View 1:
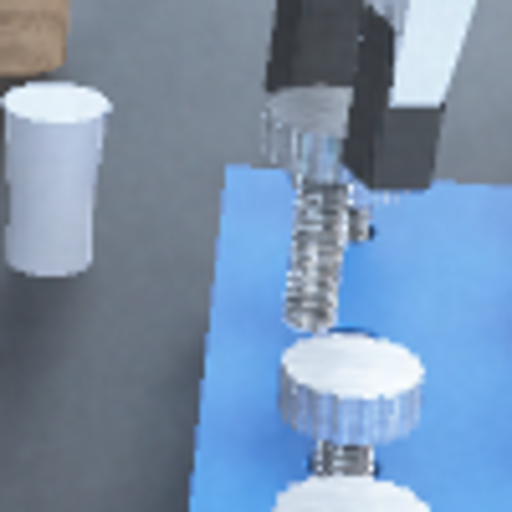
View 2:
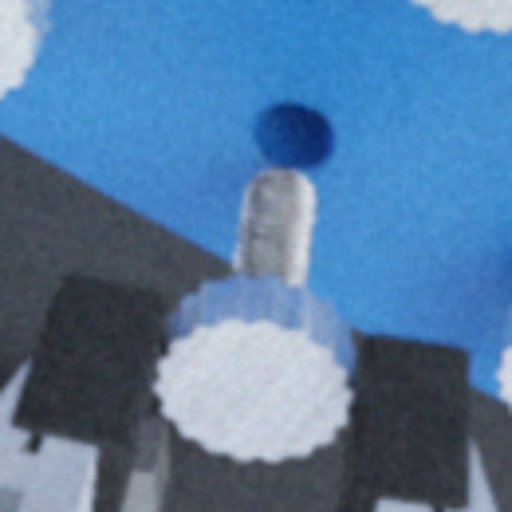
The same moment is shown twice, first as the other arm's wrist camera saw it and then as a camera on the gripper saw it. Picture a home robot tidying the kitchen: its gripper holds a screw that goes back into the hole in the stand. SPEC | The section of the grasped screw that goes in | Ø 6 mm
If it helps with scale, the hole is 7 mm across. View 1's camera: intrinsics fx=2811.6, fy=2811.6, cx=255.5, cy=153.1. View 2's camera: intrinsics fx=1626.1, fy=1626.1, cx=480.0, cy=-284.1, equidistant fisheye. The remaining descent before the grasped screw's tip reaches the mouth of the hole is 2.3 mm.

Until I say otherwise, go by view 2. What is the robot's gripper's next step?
Move the screw 0.0044 m closer to the camera. Then guide it straight in.

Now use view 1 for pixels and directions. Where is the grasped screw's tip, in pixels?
(308,321)

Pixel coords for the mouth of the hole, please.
(344,337)

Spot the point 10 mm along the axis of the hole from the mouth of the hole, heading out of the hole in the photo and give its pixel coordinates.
(351,255)

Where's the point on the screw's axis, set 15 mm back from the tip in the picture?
(323,198)

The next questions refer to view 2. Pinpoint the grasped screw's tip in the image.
(280,194)

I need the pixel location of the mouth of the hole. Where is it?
(291,138)

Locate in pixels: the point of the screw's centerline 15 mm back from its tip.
(265,305)

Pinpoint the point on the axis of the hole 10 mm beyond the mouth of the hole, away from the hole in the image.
(278,208)

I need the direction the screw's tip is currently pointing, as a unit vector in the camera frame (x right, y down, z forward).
[-0.03, -0.33, 0.94]

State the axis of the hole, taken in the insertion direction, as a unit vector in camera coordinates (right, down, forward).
[0.01, -0.34, 0.94]

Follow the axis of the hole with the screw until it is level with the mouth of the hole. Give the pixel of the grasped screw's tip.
(283,178)

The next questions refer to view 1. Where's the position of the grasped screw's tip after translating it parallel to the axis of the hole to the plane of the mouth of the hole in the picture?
(307,340)

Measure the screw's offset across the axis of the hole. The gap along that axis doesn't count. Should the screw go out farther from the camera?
Yes

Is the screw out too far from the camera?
No
